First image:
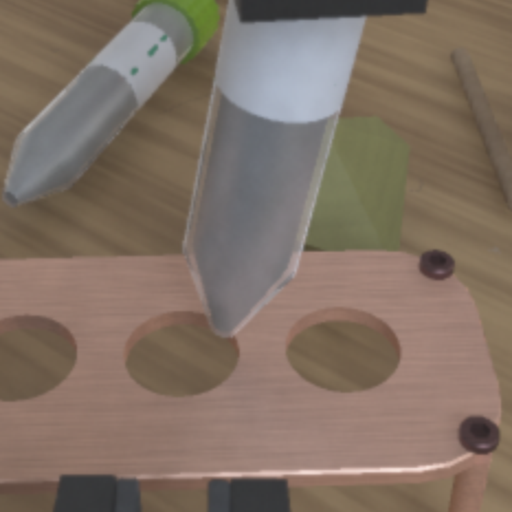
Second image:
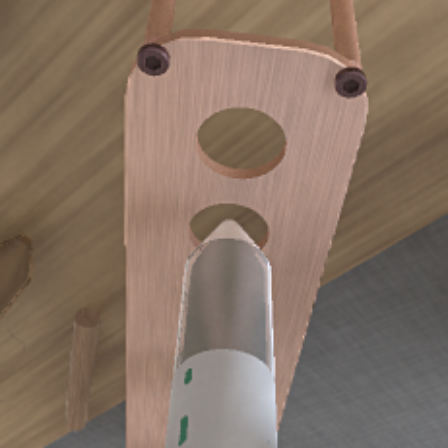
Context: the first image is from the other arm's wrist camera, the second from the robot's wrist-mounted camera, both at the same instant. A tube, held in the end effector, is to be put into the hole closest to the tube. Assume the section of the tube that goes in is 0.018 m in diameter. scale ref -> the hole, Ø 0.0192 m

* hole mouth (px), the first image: [181, 352]
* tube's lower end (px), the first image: [223, 327]
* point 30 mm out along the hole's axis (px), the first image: [174, 212]
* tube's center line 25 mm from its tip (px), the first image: [250, 210]
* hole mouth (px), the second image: [228, 233]
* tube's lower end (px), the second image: [229, 227]
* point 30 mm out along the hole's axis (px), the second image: [223, 335]
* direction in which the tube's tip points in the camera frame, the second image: [-0.01, -0.62, 0.79]
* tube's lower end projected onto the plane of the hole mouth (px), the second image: [230, 211]
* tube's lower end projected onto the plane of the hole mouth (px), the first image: [224, 349]
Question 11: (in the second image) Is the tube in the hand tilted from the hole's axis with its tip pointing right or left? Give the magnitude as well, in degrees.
1 degree left
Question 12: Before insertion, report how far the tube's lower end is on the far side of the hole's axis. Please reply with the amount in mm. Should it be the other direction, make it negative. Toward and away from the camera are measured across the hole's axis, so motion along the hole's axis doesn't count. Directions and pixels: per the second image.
-7
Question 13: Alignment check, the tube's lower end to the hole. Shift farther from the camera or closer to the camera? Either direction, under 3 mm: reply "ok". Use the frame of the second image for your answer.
farther
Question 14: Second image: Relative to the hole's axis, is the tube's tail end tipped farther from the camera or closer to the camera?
closer
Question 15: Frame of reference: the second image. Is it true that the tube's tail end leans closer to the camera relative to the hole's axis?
yes
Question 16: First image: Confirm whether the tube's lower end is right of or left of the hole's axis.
right
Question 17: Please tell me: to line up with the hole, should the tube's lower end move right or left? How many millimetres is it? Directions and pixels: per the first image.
7 mm left
